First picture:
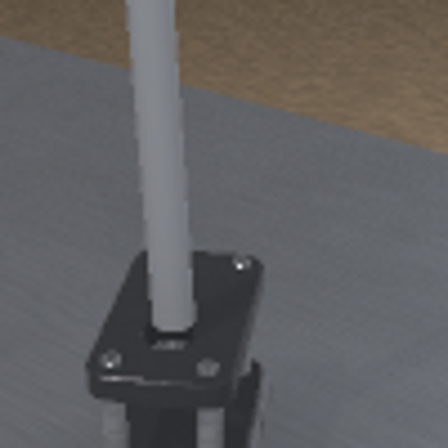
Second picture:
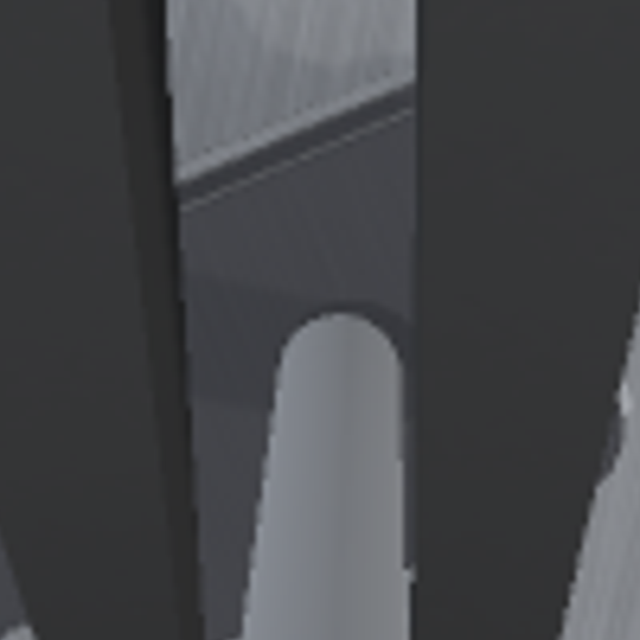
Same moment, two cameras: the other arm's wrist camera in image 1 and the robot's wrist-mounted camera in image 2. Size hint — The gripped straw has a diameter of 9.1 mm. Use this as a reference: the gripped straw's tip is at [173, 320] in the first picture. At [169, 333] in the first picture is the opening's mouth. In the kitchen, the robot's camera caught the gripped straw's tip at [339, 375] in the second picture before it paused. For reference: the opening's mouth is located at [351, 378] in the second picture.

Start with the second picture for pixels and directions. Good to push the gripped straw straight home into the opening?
Not yet. Tilt the gripped straw's rear end 3° toward the top of the picture, pivoting on its tip. Then slide it straight in.
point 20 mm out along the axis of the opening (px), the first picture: [166, 253]
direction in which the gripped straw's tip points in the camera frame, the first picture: [0.05, 0.89, 0.45]
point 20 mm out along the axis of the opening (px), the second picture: [348, 419]
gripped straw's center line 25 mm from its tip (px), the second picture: [335, 443]
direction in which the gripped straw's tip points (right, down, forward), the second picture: [0.00, -0.39, 0.92]
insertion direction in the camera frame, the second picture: [0.00, -0.35, 0.94]
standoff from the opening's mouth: 3.0 mm
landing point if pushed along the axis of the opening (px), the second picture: [340, 369]
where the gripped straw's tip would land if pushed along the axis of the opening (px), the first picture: [174, 332]
